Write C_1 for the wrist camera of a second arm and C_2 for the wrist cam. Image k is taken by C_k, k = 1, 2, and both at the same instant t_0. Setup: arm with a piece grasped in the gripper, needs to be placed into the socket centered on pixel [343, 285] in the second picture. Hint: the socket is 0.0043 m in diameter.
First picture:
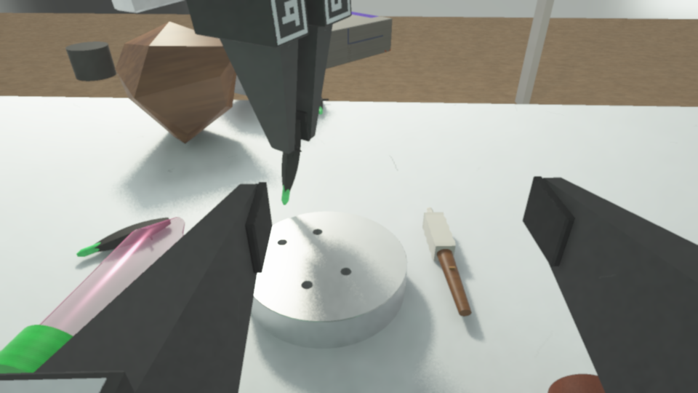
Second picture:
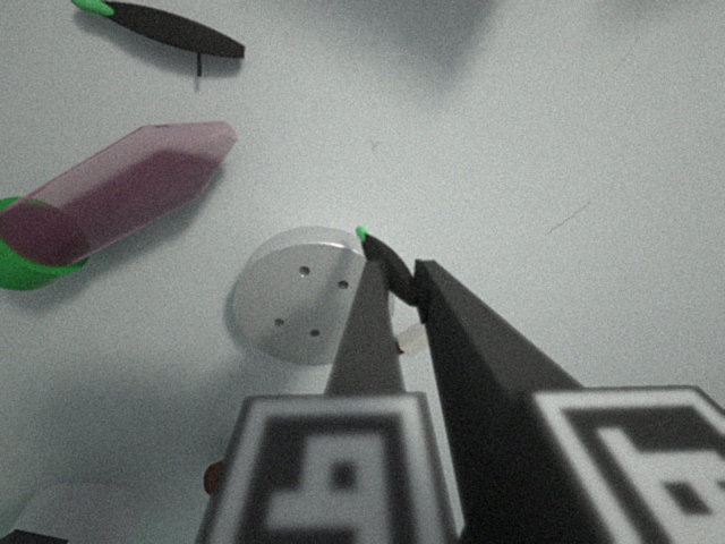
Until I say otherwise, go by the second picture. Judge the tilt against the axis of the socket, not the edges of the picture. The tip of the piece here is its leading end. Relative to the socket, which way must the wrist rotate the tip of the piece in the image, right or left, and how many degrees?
Right, 14.2 degrees
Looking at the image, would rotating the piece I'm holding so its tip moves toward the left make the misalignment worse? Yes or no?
Yes
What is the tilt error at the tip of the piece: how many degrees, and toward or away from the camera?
3.7° toward the camera
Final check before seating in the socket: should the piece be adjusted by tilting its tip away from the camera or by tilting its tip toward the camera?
It should be adjusted by tilting its tip 3.7° away from the camera.
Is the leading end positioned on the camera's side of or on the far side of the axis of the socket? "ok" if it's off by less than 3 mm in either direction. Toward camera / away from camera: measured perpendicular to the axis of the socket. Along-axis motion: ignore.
Camera's side
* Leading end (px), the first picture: (284, 204)
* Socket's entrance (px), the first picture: (317, 231)
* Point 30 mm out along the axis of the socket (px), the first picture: (314, 171)
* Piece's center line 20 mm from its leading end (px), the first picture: (289, 164)
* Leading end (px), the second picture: (358, 228)
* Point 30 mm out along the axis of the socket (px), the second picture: (348, 341)
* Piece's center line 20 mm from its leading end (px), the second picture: (381, 257)
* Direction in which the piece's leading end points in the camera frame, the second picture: [-0.35, -0.55, 0.76]
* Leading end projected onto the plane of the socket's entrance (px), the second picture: (357, 226)
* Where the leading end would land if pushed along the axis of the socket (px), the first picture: (284, 206)
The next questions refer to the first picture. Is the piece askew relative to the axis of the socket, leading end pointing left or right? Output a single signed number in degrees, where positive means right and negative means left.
-11.6
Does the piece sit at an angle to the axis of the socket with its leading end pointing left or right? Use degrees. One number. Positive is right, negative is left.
-11.6
